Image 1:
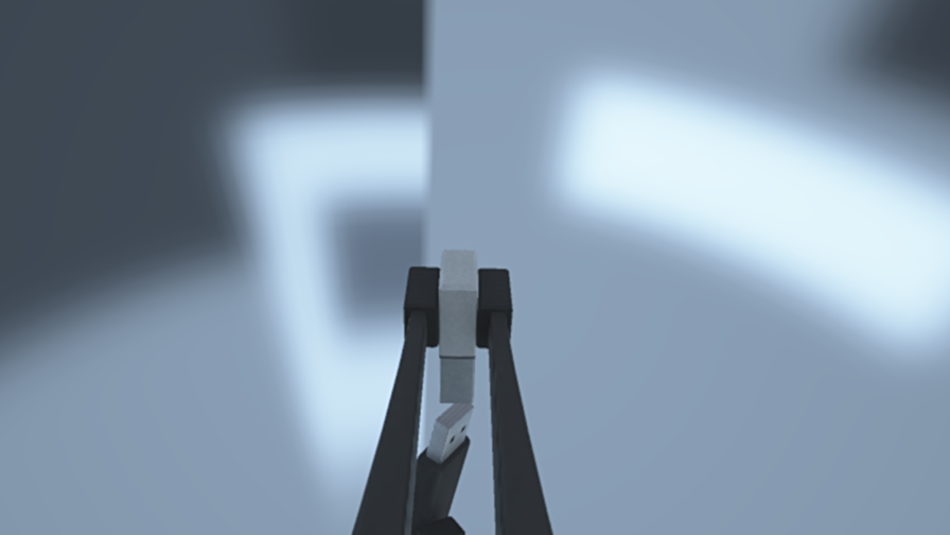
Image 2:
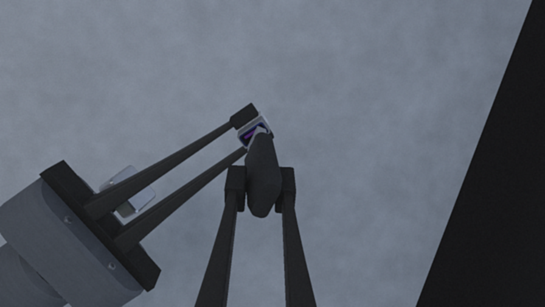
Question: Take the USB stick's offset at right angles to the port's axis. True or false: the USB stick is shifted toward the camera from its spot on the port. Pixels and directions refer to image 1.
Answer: False
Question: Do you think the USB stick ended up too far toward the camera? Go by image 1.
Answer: No
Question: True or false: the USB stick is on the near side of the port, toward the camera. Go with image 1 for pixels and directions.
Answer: False
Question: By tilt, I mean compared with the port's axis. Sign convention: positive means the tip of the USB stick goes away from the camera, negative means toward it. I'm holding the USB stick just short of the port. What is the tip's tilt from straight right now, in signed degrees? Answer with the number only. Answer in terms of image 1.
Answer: 4
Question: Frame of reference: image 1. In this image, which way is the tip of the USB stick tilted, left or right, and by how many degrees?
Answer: Right, 11 degrees
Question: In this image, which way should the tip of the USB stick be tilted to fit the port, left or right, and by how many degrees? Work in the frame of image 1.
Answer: Left, 11 degrees
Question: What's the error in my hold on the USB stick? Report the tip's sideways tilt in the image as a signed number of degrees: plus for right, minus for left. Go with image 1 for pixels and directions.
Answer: 11°
